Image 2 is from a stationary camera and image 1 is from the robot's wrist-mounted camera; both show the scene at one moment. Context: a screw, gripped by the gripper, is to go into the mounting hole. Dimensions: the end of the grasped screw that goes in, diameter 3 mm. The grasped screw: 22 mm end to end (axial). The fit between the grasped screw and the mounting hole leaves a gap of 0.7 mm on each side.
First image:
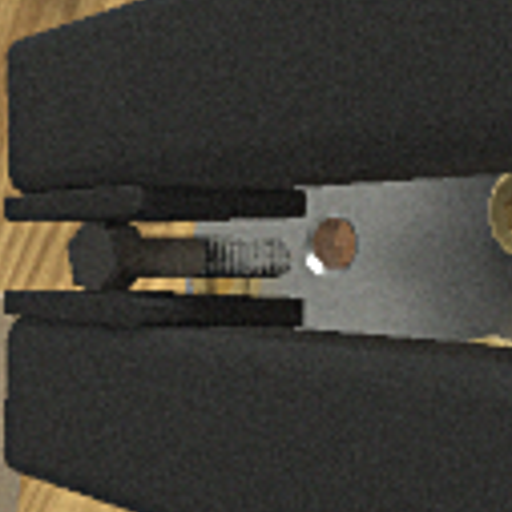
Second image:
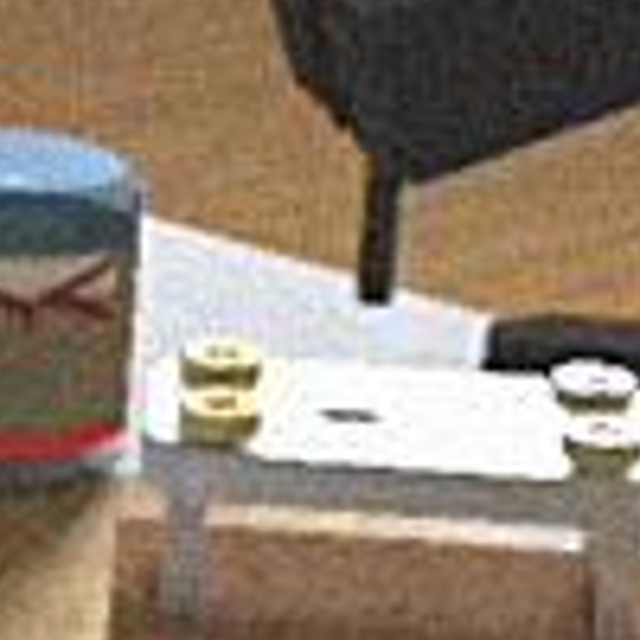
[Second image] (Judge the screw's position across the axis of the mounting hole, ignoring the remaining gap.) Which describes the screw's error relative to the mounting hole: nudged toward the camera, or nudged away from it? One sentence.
It's nudged toward the camera.
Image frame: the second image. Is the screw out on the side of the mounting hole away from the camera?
No
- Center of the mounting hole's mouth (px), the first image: [330, 244]
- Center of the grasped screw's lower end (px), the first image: [277, 257]
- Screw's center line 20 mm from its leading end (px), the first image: [111, 256]
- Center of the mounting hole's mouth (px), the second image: [349, 415]
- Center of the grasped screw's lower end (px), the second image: [373, 301]
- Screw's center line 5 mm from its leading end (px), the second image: [379, 234]
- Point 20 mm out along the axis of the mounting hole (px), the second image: [372, 148]
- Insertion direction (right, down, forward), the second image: [-0.05, 0.95, 0.30]
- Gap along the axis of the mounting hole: 9 mm
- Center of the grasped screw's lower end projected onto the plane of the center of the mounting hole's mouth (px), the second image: [363, 420]
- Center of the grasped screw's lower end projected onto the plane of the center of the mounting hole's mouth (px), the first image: [338, 258]
